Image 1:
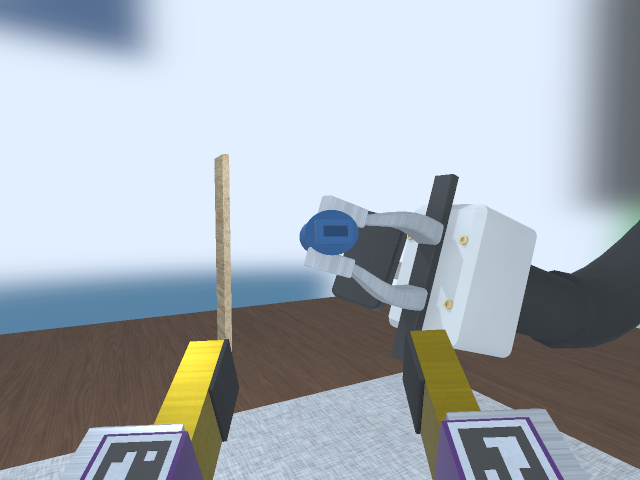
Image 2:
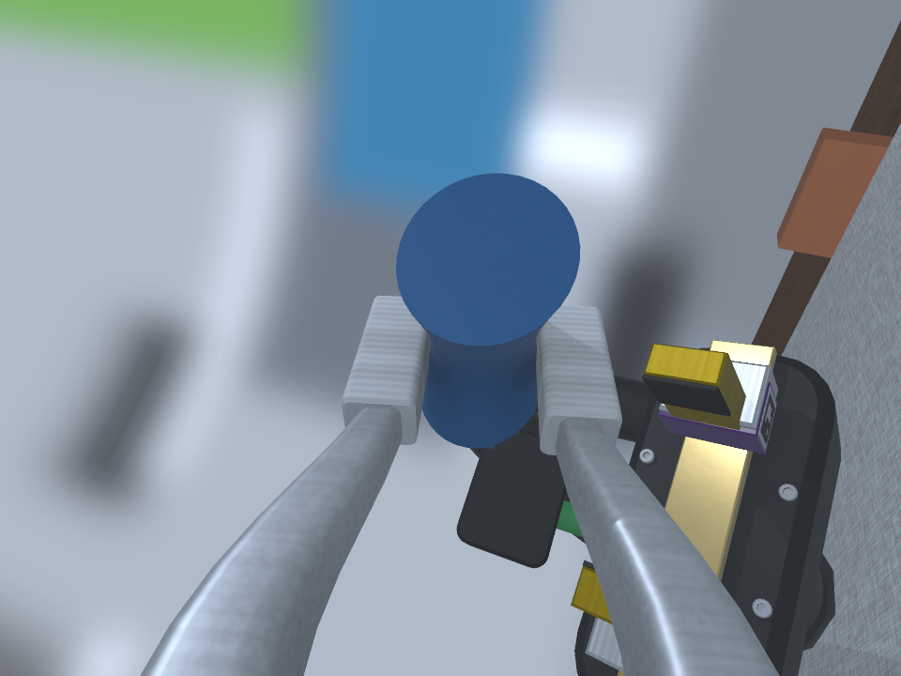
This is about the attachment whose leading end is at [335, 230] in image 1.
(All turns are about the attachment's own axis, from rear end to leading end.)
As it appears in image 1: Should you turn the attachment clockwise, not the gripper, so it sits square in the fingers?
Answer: yes

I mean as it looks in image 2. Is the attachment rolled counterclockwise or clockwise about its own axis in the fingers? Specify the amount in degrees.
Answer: clockwise, 16°

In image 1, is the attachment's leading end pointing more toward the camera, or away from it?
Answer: toward

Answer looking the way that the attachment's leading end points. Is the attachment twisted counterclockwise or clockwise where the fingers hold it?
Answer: clockwise
